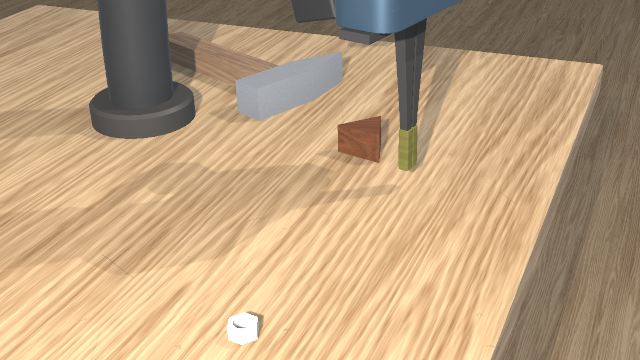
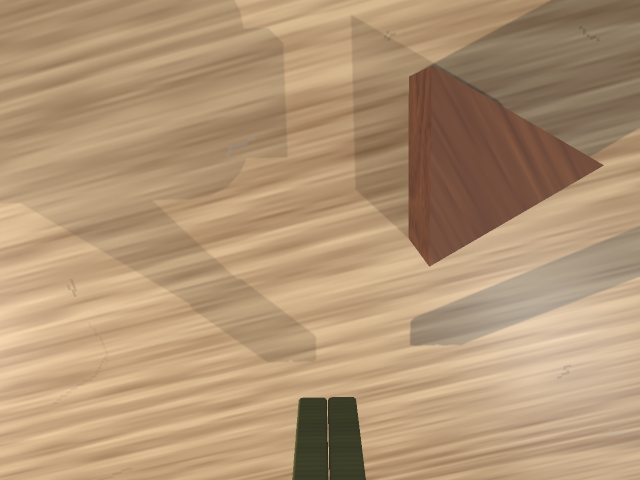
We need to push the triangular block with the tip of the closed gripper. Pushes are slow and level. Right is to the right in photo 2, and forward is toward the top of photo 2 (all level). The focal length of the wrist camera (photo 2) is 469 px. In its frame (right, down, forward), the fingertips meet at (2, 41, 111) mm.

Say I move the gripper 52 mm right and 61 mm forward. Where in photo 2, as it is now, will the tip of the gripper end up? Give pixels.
(584, 147)

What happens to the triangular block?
It slides, and turns counterclockwise by about 15° (seen from above).
